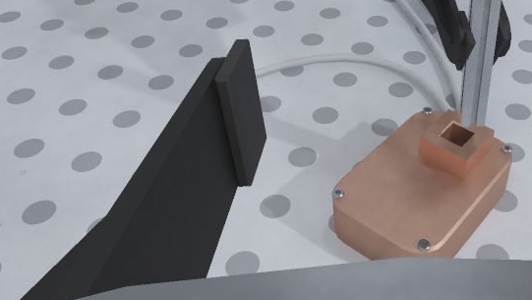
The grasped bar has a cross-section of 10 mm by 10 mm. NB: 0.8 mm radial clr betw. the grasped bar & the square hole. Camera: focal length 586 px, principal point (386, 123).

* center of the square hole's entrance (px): (457, 133)
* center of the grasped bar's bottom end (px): (471, 119)
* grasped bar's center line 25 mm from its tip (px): (476, 72)
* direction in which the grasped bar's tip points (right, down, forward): [0.00, 0.77, 0.63]
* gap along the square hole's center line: 11.8 mm
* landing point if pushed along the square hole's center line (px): (468, 138)
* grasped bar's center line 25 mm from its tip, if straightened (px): (478, 73)

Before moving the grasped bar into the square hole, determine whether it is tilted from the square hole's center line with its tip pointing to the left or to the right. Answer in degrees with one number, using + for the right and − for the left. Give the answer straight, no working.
+2

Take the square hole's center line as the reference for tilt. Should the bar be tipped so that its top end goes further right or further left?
right

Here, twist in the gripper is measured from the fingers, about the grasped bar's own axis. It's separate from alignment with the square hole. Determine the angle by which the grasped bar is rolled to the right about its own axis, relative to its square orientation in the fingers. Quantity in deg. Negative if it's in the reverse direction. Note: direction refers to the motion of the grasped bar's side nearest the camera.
-15

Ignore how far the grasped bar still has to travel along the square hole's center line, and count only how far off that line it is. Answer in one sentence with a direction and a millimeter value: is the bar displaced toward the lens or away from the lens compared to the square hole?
It is displaced 2.6 mm toward the lens.

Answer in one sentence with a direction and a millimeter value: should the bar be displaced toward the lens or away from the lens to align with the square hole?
It should be displaced 2.6 mm away from the lens.
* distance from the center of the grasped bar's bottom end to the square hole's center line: 5.9 mm
